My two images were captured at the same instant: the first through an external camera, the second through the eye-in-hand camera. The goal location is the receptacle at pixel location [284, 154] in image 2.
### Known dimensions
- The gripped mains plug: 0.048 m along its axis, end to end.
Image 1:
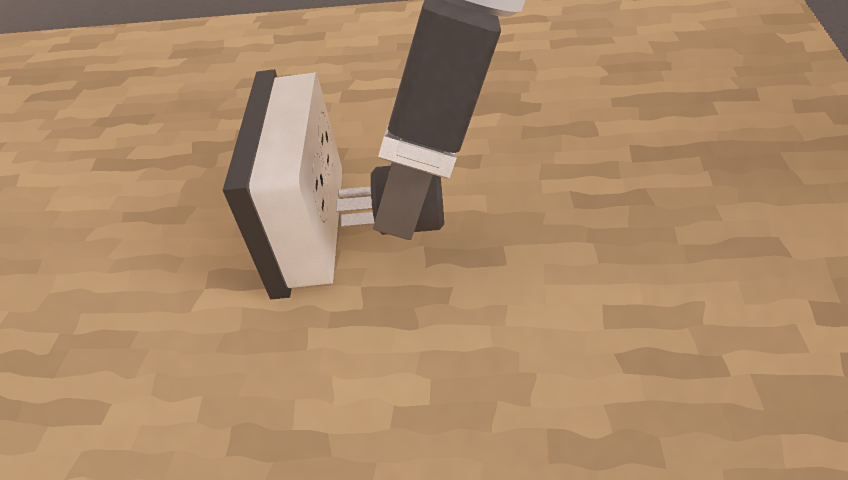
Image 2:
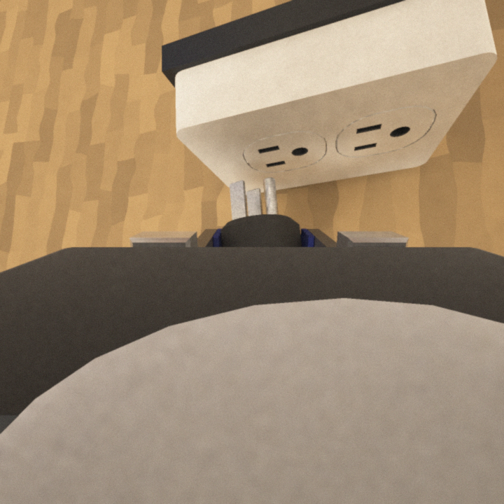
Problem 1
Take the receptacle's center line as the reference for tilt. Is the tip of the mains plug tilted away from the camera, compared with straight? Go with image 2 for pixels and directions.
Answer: No

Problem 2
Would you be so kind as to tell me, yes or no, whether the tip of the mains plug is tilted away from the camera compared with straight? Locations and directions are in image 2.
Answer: No

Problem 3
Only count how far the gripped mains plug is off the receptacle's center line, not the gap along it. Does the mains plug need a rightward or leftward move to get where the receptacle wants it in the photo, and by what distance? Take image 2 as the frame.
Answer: Rightward, 12.3 mm

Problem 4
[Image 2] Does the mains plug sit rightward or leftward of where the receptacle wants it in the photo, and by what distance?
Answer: Leftward, 12.3 mm

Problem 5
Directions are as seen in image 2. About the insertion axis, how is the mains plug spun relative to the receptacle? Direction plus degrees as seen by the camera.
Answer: CCW 14.7°

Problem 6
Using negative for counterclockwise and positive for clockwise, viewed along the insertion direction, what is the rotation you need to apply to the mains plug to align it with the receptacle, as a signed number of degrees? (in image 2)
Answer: +14.7°

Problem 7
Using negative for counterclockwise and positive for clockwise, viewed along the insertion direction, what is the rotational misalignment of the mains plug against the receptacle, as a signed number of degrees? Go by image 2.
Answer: -14.7°

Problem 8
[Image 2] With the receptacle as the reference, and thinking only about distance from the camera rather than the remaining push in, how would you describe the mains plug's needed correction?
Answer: Closer to the camera

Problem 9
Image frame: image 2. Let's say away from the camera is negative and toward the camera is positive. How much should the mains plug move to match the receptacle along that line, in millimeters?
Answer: +3.3 mm
